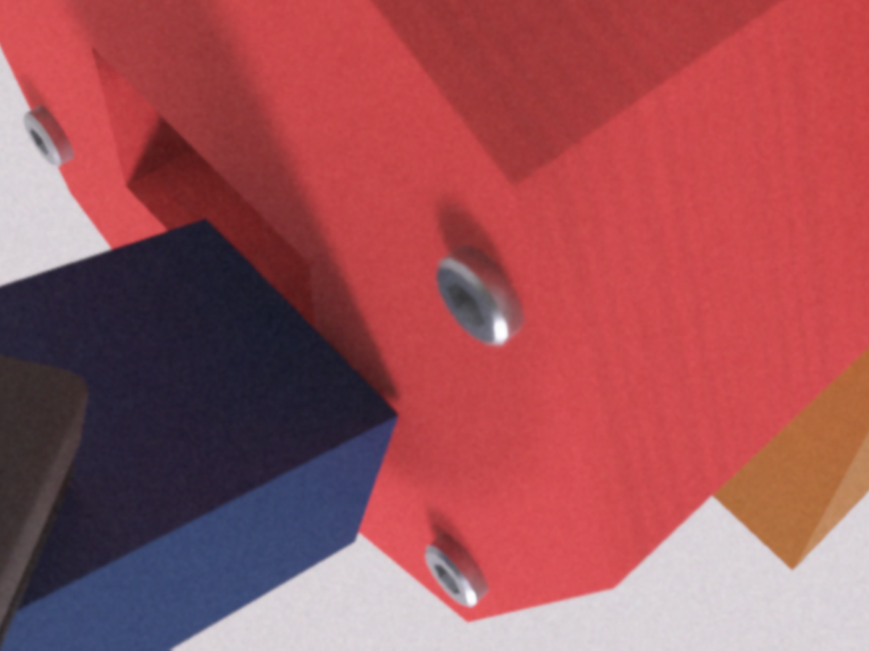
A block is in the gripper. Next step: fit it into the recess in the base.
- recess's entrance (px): (207, 221)
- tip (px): (285, 375)
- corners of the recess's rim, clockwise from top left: (91, 45), (309, 264), (320, 391), (125, 186)
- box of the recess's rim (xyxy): [91, 45, 320, 391]
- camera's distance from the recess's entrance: 11.9 cm
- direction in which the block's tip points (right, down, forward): [0.63, -0.25, 0.73]
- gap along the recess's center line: 2.6 mm
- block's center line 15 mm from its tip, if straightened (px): (121, 491)
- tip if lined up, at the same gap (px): (181, 237)
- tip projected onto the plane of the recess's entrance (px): (310, 357)
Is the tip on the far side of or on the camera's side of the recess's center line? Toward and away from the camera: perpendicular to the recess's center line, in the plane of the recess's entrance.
camera's side
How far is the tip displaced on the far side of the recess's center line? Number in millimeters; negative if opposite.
-2.3
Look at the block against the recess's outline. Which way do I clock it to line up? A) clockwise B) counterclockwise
A
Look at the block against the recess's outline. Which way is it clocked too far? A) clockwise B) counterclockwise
B
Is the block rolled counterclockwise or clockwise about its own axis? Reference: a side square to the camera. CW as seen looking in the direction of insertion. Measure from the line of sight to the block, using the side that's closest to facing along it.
counterclockwise
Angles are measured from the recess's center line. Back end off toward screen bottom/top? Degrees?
Toward screen top, 10.9°
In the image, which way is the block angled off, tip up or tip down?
Tip down
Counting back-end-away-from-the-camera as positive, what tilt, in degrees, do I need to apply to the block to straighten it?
16.1 degrees
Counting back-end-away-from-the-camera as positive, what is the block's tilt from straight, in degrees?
-16.1 degrees
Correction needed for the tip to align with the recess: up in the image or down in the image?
up
